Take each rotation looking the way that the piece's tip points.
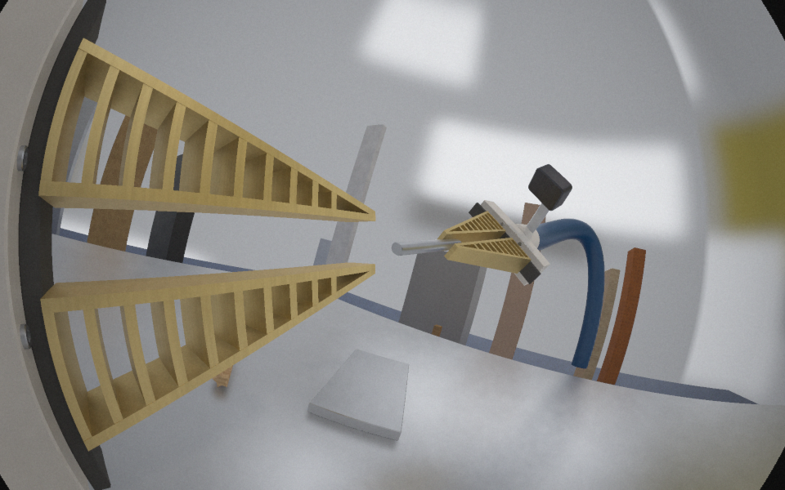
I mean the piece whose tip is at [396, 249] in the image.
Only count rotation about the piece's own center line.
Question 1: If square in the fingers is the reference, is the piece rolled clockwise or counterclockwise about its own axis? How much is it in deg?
25 degrees clockwise
